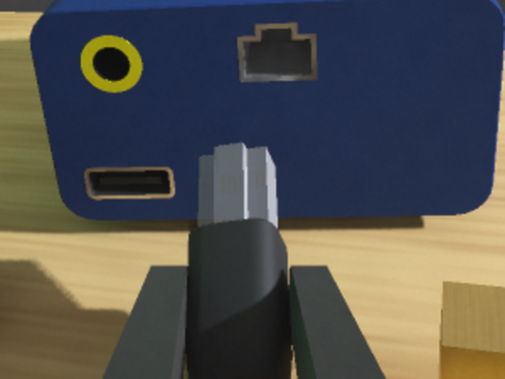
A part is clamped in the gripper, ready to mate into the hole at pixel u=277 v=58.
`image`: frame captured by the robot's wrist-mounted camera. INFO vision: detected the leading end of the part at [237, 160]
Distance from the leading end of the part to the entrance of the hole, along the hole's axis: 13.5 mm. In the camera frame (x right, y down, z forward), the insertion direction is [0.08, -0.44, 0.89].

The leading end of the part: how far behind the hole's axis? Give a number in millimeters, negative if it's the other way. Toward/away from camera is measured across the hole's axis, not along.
13.8

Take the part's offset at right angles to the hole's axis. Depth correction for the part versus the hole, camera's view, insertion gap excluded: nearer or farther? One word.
nearer

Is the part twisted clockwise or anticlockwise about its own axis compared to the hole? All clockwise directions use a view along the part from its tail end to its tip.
Anticlockwise

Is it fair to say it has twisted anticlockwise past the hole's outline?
Yes

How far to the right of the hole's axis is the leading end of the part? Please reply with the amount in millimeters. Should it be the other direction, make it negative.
-5.1

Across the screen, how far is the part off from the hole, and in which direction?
5.1 mm to the left

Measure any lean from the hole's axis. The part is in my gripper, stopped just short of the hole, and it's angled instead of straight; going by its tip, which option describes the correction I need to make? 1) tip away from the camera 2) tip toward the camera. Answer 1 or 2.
1

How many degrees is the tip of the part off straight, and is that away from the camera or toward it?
25°, toward the camera

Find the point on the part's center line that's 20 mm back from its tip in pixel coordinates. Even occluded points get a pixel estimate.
[238, 269]

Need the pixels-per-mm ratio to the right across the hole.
5.6

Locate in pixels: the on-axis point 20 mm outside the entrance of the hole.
[274, 110]

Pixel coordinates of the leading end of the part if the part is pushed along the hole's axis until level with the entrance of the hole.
[242, 122]

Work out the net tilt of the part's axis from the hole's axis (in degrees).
26
